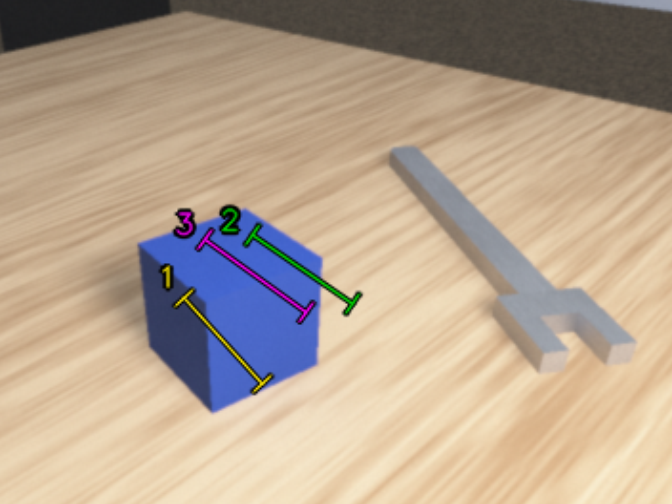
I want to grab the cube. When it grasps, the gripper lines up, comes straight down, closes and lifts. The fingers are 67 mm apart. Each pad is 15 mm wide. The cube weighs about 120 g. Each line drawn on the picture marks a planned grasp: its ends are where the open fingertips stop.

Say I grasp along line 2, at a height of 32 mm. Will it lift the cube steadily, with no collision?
No
